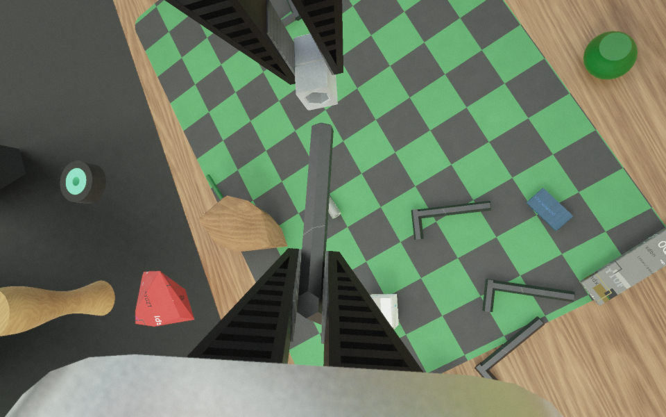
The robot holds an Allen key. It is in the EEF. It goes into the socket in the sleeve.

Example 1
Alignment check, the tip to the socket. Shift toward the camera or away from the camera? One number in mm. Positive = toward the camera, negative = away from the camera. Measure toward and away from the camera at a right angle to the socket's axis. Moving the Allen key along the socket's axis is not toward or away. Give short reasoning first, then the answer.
Tip at [322, 127], socket at [317, 98]
Gap along the axis ≈ 13.3 mm
Pushed straight in, it lands at [320, 93]
Its miss has a component of 4.8 px toward the camera
Scale that way ≈ 1.43 px/mm
Offset = 4.8 / 1.43 = 3.4 mm
Final answer: -3.4

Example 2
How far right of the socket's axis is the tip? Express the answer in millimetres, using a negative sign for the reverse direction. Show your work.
Tip at [322, 127], socket at [317, 98]
Gap along the axis ≈ 13.3 mm
Pushed straight in, it lands at [320, 93]
Its miss has a component of 3.7 px right
Scale that way ≈ 2.75 px/mm
Offset = 3.7 / 2.75 = 1.3 mm
Final answer: 1.3

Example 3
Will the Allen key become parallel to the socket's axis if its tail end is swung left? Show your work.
Tip at [322, 127]
50 mm back along its center line: [312, 267]
If it were straight, that would be at [331, 267]
The difference has a component of 18.3 px left
At about 3.11 px/mm, that's 18.3 / 3.11 = 5.9 mm
Its tail end leans asin(5.9 / 50) = 7° that way, so its tip points right
Final answer: No

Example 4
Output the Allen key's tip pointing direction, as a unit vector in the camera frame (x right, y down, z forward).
[0.06, -0.95, 0.31]

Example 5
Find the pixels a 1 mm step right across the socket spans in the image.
2.7

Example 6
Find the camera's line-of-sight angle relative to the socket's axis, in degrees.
60 degrees
